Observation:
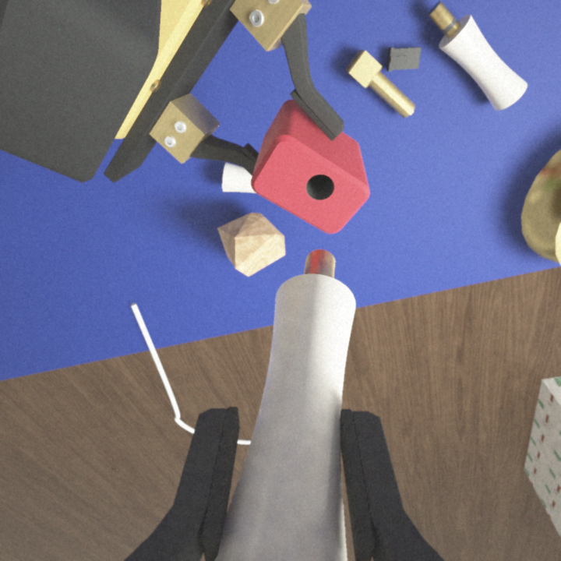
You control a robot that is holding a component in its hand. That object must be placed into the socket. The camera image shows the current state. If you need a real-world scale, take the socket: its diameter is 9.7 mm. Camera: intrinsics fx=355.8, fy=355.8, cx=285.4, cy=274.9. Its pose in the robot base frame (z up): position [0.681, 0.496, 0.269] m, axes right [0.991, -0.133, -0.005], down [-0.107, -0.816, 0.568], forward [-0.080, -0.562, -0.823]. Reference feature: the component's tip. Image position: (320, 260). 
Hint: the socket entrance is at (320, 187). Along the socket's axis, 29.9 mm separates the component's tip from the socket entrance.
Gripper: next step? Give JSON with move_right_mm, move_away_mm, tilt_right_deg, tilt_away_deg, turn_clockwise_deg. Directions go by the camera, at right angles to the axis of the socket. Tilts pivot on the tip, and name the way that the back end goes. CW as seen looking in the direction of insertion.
{"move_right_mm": 0.1, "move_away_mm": -8.7, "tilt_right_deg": 5, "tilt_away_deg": 0, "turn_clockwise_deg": 0}

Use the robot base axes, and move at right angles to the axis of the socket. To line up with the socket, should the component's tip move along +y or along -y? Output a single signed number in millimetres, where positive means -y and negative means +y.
-9

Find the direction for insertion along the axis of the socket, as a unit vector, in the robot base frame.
[0.08, 0.11, -0.99]

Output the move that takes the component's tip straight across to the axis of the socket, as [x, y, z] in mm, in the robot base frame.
[0.6, 8.6, 1.0]

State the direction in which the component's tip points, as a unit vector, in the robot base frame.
[0.17, 0.10, -0.98]

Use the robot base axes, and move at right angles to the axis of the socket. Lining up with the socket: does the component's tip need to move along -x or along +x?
+x
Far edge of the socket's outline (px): (320, 199)
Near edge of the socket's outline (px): (319, 174)
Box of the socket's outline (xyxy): [306, 174, 334, 199]
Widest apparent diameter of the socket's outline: 28 px
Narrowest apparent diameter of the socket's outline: 25 px
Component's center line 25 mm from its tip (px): (312, 322)
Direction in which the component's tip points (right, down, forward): [0.16, -0.65, 0.74]
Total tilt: 5°
